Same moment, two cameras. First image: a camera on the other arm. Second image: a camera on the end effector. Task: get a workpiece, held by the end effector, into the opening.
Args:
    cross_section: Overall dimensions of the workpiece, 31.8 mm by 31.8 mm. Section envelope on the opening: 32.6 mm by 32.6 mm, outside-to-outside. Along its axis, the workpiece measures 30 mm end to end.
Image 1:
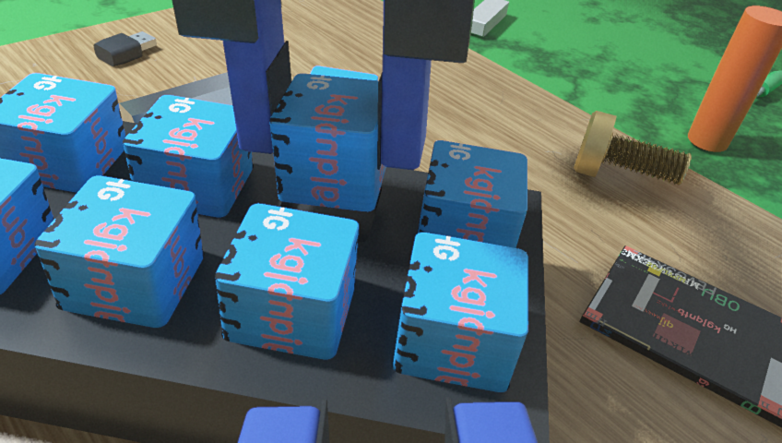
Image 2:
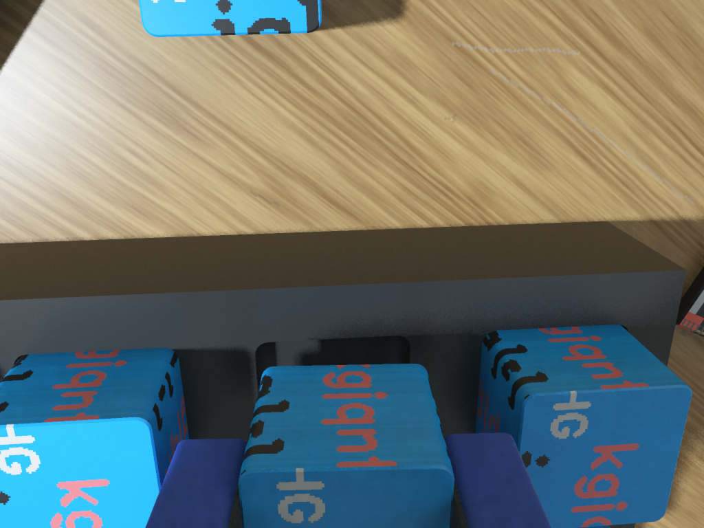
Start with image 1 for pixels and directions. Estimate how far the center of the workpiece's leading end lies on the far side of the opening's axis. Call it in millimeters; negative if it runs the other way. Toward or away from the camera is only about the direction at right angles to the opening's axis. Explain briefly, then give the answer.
Image 1: leading end at (335, 178), opening at (329, 204)
Image 2: leading end at (345, 433), opening at (334, 405)
Let g be the gap along the axis, d the offset away from image 1's camera, and s the offset to the right in image 1
s ≈ 1.7 mm
In image 1 it looks 8.9 mm out along the axis: 0.77 g + 0.64 d = 8.9
In image 2 it looks 5.7 mm out along the axis: 0.56 g - 0.82 d - 0.11 s = 5.7
Solving: g = 11.2 mm, d = 0.5 mm
Final answer: 0.5
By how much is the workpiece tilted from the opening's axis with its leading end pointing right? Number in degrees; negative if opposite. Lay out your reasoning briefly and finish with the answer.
Leading end at (335, 178)
20 mm back along its center line: (333, 127)
If it were straight, that would be at (337, 128)
The difference has a component of 4.1 px left
At about 3.15 px/mm, that's 4.1 / 3.15 = 1.3 mm
Its rear end leans asin(1.3 / 20) = 4° that way, so its leading end points right
Final answer: 4
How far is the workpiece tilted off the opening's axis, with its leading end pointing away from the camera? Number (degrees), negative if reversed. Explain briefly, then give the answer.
If it were straight, the workpiece would be seen about 52° from end-on
It's seen about 53° from end-on
Its rear end leans 53 - 52 = 1° farther from the camera, so its leading end points closer to the camera
Final answer: -1
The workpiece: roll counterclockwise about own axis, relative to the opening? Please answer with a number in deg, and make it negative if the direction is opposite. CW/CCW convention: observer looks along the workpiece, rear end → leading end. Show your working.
Across its leading end, its midline runs from (290, 173) to (381, 183)
Matched to the opening, that would run from (290, 173) to (381, 183)
So it's rolled about 0°
Final answer: 0
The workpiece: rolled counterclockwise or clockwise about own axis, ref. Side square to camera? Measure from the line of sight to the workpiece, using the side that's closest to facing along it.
Clockwise
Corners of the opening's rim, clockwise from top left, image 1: (296, 169), (383, 184), (366, 243), (270, 226)
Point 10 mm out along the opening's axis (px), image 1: (330, 181)
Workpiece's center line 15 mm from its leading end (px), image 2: (346, 485)
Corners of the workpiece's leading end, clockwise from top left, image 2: (261, 365), (427, 362), (422, 494), (270, 498)
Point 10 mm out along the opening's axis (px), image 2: (337, 433)
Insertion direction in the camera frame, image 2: [-0.09, -0.36, 0.93]
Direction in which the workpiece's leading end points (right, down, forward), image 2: [-0.02, -0.36, 0.93]
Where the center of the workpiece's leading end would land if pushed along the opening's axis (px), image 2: (341, 401)
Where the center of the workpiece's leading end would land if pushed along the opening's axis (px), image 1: (334, 203)
